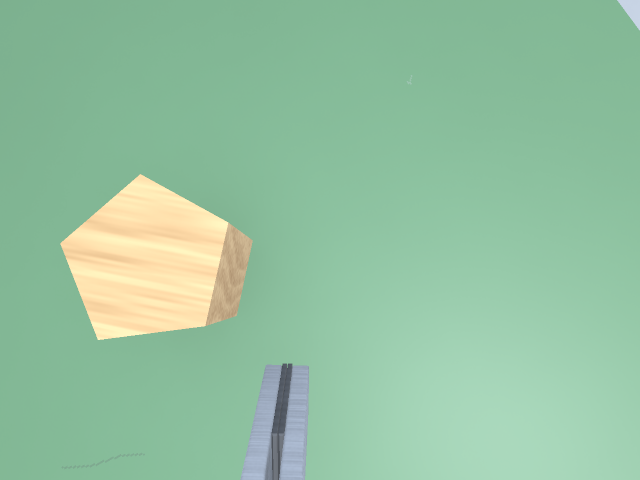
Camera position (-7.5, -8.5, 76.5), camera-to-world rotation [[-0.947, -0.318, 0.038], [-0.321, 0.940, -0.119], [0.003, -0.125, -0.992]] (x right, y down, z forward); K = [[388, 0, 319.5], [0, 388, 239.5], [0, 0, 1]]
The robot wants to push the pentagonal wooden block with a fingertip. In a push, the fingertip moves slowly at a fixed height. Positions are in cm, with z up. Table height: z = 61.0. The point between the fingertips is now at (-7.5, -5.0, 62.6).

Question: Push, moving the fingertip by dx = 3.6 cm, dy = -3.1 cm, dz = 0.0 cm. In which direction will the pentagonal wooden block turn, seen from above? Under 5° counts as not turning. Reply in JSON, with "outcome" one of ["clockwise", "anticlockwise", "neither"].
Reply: {"outcome": "anticlockwise"}

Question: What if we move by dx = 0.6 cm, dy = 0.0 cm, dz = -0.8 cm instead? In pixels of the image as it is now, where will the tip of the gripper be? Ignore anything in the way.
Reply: (272, 375)

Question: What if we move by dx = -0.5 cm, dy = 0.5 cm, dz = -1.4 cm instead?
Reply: (298, 394)
